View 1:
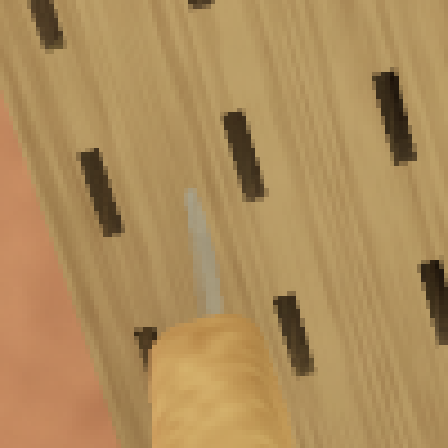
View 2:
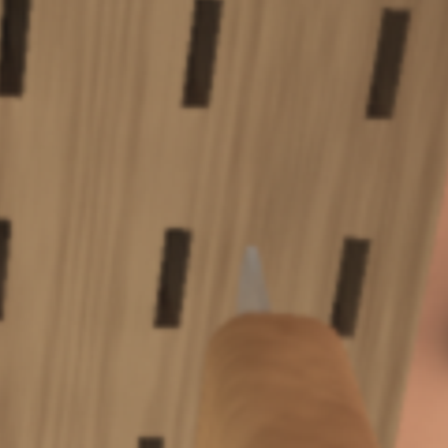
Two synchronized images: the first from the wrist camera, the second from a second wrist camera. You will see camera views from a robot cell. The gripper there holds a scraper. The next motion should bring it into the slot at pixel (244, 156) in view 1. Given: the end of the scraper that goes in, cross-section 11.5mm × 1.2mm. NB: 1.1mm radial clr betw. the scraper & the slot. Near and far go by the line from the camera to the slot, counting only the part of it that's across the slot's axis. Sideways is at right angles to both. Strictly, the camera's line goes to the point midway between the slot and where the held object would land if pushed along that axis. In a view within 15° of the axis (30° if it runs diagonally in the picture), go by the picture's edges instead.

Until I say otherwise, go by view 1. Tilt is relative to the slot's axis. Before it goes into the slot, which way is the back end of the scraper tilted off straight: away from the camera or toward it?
The back end is tilted 3° away from the camera.
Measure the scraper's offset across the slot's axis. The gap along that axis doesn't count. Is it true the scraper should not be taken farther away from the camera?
Yes
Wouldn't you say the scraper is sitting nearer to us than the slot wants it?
No
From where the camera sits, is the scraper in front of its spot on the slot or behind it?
behind
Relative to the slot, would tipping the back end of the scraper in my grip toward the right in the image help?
No
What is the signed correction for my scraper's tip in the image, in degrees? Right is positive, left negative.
11°
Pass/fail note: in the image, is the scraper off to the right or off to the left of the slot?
Off to the left
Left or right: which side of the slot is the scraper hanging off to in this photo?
left
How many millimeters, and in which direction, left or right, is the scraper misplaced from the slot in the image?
4.0 mm, left
